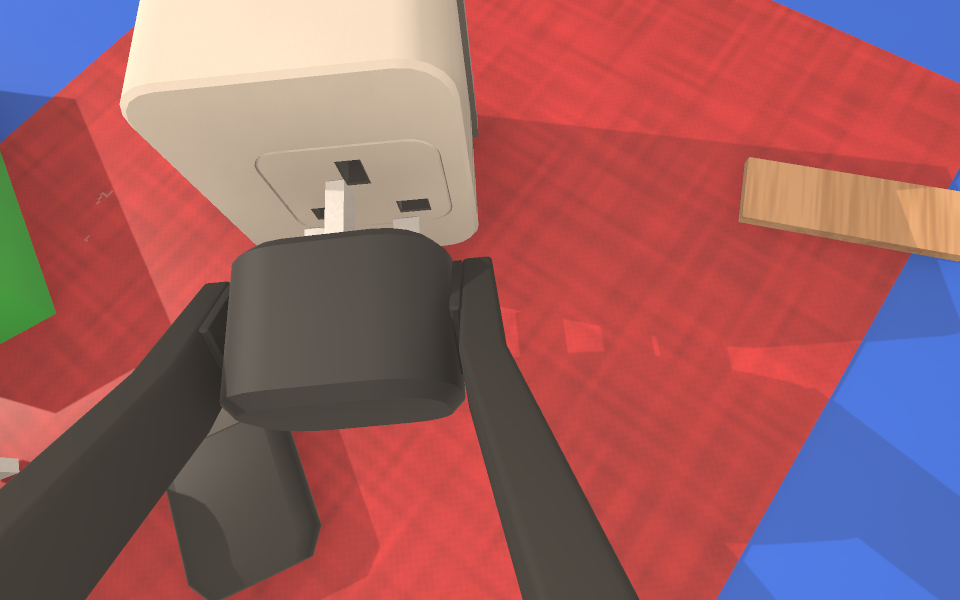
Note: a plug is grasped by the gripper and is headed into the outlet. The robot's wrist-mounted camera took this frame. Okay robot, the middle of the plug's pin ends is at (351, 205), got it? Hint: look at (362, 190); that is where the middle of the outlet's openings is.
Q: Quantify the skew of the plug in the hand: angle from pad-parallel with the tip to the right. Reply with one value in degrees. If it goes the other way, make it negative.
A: -0.8
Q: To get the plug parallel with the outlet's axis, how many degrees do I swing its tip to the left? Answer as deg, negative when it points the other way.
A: -0.6
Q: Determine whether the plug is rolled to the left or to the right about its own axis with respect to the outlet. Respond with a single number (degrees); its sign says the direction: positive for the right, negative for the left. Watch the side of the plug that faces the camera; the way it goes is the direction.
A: -1.5
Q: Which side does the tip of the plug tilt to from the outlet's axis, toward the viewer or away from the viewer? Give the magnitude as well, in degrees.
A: 0.6 degrees away
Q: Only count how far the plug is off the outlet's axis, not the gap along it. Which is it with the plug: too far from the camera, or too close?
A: Too close to the camera, 4.1 mm.
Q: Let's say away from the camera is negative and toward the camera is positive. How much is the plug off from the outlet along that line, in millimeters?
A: +4.1 mm
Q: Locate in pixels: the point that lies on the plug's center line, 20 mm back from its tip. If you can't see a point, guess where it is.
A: (351, 286)
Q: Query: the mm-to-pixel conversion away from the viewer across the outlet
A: 2.2
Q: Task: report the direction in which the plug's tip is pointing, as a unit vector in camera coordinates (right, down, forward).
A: [-0.08, -0.94, 0.35]
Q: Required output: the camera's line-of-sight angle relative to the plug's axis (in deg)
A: 59.8
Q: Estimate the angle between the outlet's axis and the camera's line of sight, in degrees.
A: 58.8
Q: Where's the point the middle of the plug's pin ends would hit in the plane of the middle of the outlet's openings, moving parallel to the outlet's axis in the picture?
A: (352, 180)
